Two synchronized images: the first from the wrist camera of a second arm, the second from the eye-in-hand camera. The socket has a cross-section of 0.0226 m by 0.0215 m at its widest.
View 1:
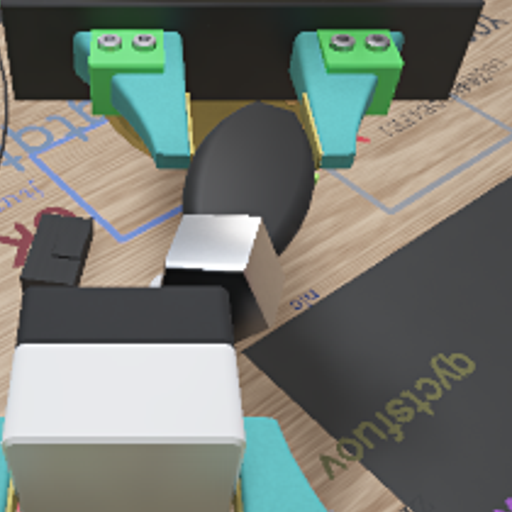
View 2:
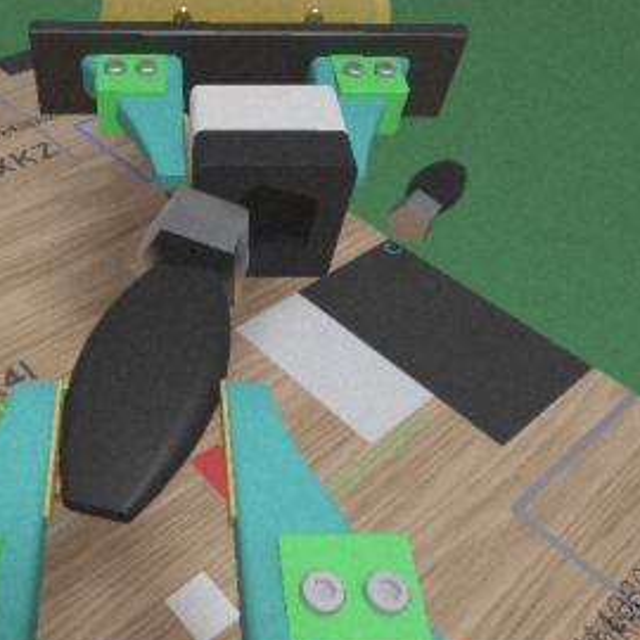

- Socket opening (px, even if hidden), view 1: (126, 351)
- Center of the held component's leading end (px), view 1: (208, 309)
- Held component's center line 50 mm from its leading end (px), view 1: (260, 150)
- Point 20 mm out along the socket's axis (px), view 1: (127, 273)
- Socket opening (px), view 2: (267, 226)
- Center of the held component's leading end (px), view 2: (203, 230)
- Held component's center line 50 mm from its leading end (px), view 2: (128, 428)
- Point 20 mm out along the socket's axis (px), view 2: (277, 294)
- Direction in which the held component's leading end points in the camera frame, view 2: [0.28, -0.77, 0.58]
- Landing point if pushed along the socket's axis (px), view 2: (202, 210)
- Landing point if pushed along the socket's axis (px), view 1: (210, 335)
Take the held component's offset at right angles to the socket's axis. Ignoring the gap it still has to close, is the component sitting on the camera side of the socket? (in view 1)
Yes
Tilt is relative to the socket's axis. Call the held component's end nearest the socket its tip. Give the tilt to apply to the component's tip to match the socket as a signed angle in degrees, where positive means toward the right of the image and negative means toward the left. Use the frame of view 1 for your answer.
+17°
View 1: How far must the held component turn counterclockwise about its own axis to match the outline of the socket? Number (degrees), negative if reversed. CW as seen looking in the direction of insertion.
-8
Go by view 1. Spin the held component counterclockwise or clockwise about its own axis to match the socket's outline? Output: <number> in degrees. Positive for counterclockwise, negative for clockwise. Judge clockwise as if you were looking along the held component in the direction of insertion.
-8
